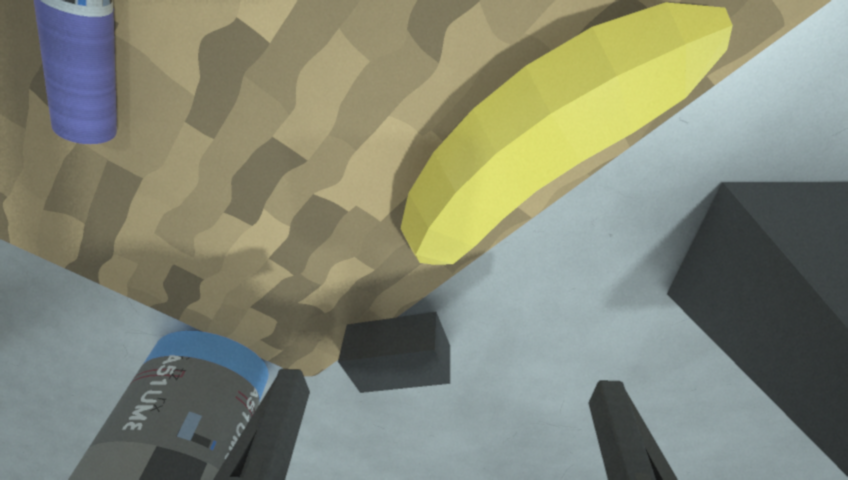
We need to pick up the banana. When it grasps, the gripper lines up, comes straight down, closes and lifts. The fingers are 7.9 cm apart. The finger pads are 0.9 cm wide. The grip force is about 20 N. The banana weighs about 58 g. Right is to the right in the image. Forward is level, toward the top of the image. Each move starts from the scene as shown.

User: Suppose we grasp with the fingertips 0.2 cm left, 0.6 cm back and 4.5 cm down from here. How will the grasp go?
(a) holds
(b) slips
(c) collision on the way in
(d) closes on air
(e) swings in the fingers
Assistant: d

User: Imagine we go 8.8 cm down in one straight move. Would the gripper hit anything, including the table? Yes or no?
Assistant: Yes

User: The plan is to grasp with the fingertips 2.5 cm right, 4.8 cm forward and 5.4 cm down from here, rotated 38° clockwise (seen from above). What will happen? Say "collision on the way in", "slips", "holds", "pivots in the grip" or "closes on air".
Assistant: holds

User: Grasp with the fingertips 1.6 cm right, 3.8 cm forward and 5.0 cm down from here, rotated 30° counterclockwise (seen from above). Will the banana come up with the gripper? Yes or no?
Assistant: No

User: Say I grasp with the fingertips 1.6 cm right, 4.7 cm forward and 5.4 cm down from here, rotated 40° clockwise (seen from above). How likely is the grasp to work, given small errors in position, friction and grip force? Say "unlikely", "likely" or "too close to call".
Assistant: likely

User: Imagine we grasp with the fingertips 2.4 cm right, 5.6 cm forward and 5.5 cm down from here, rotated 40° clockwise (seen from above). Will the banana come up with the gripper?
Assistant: Yes.

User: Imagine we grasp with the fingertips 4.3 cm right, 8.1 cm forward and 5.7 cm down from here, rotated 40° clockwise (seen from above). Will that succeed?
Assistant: Yes
